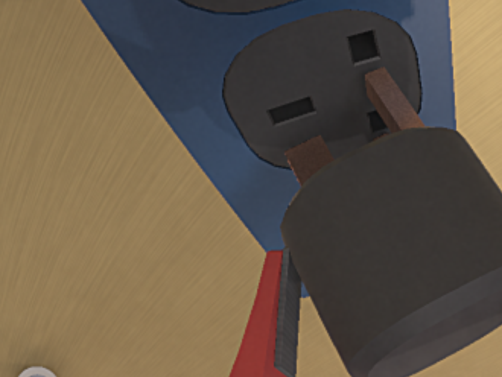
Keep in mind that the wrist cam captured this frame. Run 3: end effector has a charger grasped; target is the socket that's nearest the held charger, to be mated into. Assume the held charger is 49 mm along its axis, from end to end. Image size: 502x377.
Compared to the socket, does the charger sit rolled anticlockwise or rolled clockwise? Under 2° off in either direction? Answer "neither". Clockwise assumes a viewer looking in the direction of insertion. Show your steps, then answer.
Across its tip, its midline runs from (285, 155) to (386, 109)
Matched to the socket, that would run from (286, 157) to (385, 107)
So it's rolled about 4° clockwise
Final answer: clockwise
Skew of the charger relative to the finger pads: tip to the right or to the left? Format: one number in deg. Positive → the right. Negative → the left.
-28
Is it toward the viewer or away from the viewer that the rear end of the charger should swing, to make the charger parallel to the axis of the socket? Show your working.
If it were straight, the charger would be seen about 49° from end-on
It's seen about 55° from end-on
Its rear end leans 55 - 49 = 6° away from the viewer, so its tip points toward the viewer
Final answer: toward
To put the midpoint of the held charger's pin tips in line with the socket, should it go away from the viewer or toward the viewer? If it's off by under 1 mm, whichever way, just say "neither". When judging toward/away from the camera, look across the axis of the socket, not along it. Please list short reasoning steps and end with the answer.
Tip at (336, 131), socket at (327, 100)
Gap along the axis ≈ 3.6 mm
Pushed straight in, it lands at (333, 119)
Its miss has a component of 19.4 px away from the viewer
Scale that way ≈ 3.25 px/mm
Offset = 19.4 / 3.25 = 6.0 mm
Final answer: toward
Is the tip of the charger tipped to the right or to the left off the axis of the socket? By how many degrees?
13° left
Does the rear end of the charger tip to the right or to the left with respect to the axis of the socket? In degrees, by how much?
13° right
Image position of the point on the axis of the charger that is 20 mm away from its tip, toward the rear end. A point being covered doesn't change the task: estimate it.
(379, 206)
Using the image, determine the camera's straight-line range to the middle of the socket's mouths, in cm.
11.1 cm
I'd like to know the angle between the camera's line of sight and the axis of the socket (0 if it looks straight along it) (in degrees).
46
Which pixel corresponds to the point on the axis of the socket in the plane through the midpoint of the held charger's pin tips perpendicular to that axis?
(330, 113)
